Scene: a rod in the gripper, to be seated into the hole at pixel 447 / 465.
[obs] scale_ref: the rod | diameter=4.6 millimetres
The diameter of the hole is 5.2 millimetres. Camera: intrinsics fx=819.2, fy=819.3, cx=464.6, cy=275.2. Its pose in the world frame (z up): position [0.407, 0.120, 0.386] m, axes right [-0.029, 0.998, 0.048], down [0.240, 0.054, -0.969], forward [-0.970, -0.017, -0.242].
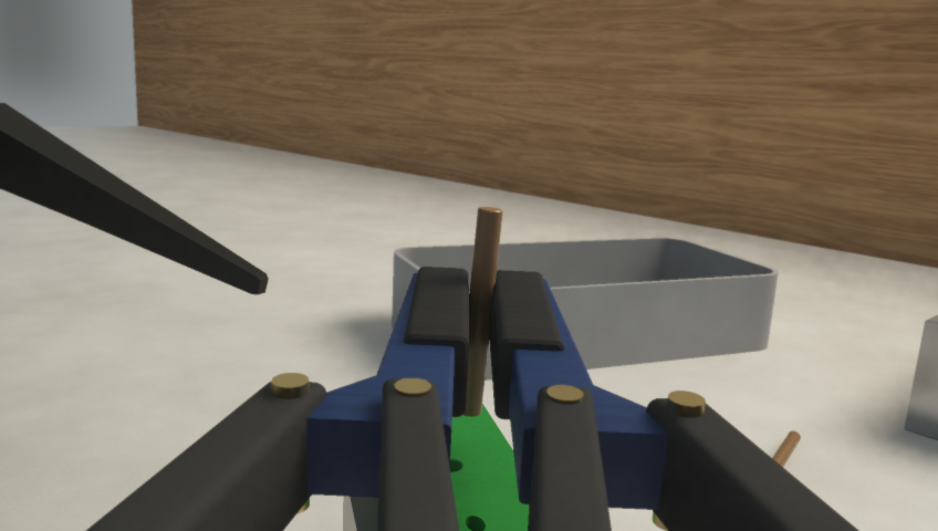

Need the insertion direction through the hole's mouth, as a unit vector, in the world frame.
[0.00, 0.00, -1.00]
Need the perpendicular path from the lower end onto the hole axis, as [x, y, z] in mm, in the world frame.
[7.0, -3.5, 0.0]
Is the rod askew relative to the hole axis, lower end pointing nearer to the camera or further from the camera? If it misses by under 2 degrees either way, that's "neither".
neither
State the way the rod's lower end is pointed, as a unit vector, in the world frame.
[0.00, -0.05, -1.00]
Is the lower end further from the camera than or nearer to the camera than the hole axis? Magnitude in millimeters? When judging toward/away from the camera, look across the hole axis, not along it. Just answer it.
Further, 6.9 mm
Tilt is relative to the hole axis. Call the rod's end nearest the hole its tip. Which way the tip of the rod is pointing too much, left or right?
It points too much to the left.
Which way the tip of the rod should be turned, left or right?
It should be turned to the right.
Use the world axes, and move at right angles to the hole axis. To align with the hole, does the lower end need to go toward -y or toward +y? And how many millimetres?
-y, 3.5 mm
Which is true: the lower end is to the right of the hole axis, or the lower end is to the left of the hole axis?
Right
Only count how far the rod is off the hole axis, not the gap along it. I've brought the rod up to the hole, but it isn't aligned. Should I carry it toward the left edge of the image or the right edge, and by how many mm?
The left edge, 3.6 mm
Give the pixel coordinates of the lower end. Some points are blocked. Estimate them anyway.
x=469, y=412
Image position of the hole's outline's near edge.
x=447, y=471
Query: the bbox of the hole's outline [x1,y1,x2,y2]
[434, 458, 461, 471]
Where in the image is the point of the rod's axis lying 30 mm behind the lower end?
x=485, y=261
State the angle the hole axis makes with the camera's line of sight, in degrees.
63 degrees
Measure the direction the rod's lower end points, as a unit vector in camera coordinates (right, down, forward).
[-0.09, 0.97, 0.24]
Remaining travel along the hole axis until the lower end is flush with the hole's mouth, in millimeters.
7.8 mm
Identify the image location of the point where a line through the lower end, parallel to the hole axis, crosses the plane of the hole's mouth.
x=467, y=449
